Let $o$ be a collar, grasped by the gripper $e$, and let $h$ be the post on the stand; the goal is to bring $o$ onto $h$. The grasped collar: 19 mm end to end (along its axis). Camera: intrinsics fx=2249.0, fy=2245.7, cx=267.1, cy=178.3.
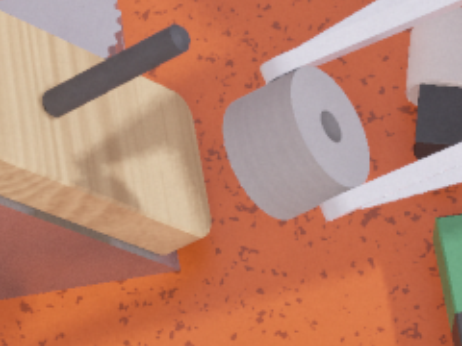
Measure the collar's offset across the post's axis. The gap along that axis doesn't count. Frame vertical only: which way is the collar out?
Toward the bottom
